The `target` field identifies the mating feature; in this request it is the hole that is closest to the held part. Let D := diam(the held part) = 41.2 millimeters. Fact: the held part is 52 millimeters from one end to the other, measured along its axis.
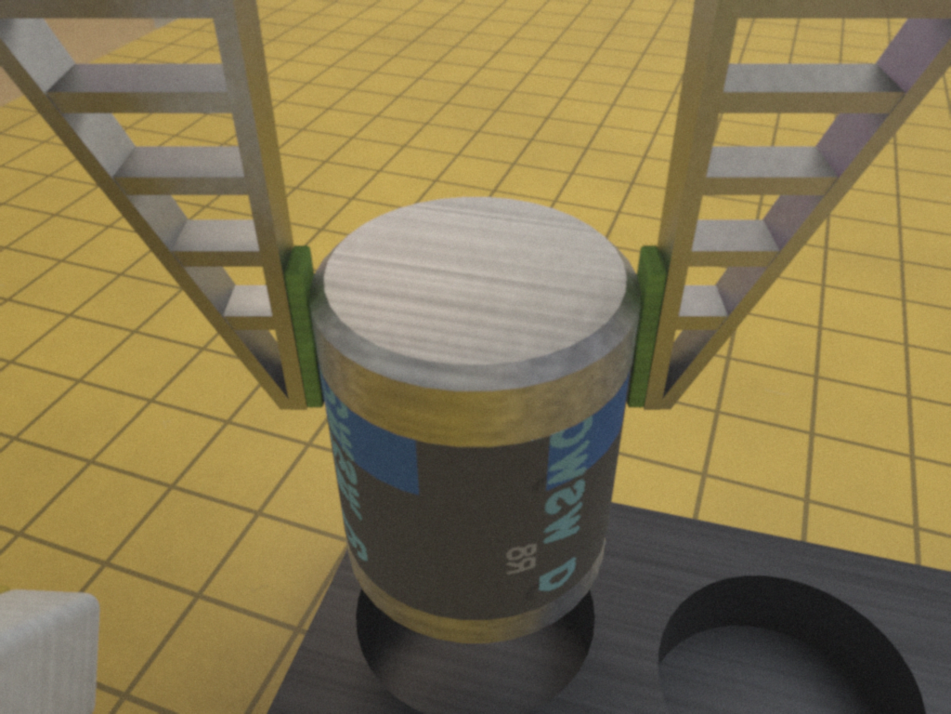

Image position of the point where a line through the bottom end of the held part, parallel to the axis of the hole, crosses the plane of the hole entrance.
(476, 609)
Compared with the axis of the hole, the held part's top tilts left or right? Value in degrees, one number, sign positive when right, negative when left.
0
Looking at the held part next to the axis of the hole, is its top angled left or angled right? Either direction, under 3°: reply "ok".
ok
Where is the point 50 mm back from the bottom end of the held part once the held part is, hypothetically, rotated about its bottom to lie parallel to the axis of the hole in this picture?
(475, 281)
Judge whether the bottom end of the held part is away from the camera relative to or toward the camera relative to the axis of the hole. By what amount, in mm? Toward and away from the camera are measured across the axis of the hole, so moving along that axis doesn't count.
toward, 0.3 mm
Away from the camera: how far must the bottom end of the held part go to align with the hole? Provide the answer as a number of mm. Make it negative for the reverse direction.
0.3
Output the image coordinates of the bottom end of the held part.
(476, 537)
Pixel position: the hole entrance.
(475, 607)
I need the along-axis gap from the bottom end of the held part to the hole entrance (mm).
20.0 mm
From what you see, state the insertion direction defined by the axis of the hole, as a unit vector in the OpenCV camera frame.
[0.00, 0.78, 0.63]
